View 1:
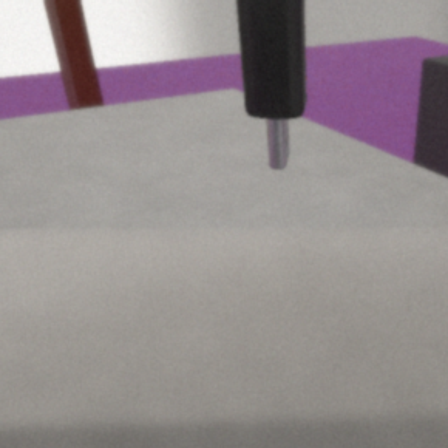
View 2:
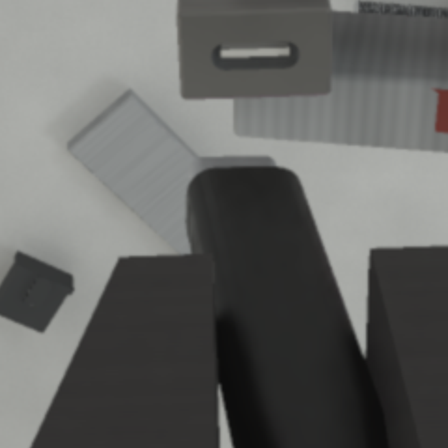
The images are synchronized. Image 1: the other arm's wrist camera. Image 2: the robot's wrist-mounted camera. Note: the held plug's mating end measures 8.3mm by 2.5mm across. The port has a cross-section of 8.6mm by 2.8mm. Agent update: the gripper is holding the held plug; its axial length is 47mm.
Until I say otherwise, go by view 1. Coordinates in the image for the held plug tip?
(279, 160)

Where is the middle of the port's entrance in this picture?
(322, 243)

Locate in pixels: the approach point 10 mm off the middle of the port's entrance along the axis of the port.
(321, 176)

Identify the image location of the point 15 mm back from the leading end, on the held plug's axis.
(273, 44)

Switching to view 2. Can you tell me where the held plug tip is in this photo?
(232, 166)

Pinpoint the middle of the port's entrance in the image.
(255, 56)

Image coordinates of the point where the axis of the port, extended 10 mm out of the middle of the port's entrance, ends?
(259, 100)

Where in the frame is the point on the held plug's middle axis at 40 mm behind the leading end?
(307, 432)

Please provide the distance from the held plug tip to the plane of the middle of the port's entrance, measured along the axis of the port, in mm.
11.5 mm

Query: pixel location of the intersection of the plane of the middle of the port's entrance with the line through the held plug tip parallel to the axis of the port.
(229, 112)

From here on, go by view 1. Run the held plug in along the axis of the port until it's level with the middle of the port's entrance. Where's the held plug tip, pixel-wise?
(283, 238)

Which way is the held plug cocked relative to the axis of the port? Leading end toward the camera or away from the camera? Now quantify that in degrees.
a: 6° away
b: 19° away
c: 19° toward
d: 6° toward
a

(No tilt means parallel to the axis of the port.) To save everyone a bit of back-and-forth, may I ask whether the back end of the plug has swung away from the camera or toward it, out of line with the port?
Toward

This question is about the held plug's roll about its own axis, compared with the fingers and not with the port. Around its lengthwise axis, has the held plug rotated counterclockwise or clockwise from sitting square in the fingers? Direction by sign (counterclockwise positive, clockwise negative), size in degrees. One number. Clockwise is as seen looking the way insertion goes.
-5

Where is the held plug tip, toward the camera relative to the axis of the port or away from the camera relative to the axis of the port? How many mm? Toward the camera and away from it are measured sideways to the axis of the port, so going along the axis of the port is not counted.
Away, 2.6 mm

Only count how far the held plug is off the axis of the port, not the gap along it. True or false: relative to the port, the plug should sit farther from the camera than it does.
False

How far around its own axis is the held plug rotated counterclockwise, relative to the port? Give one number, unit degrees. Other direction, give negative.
-5

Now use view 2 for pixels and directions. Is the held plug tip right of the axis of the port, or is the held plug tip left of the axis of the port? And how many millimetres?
Left, 2.9 mm

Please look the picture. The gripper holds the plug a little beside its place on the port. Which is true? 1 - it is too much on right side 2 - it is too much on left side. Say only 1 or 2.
2
